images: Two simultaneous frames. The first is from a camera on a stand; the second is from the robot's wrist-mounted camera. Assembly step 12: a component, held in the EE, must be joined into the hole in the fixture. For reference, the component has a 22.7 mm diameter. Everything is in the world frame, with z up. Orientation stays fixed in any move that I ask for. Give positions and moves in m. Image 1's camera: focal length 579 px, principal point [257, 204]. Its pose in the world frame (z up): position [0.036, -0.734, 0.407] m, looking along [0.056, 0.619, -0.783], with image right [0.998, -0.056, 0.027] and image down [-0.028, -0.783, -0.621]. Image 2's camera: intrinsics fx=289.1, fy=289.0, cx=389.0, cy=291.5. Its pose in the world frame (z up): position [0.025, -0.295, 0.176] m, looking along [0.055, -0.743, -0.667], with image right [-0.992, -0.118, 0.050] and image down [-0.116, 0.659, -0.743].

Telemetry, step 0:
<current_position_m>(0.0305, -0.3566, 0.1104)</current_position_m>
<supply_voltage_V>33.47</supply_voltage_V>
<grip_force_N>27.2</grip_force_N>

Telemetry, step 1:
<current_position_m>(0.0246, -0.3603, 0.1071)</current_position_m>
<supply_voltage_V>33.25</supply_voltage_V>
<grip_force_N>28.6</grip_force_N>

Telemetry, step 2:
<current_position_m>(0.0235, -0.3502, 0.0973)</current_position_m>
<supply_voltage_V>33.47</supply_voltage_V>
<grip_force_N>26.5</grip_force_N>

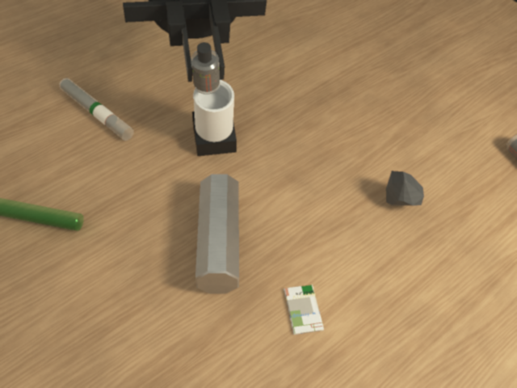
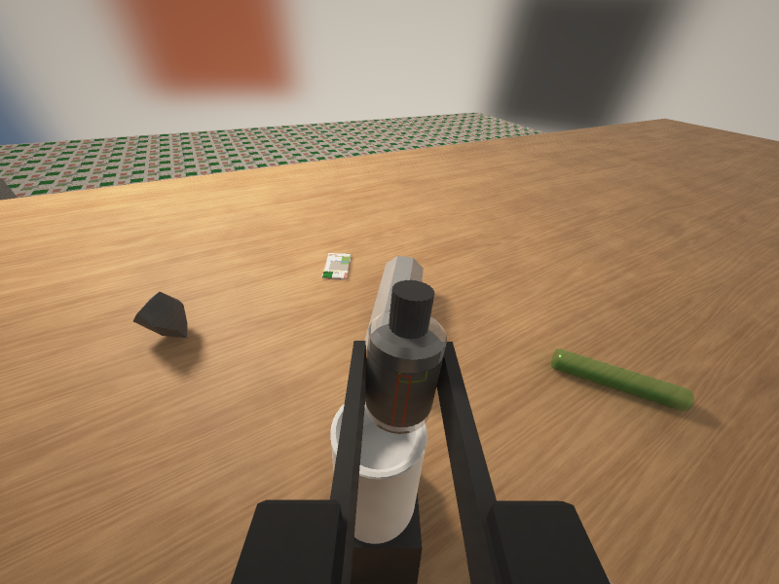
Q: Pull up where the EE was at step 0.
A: (0.0305, -0.3566, 0.1104)
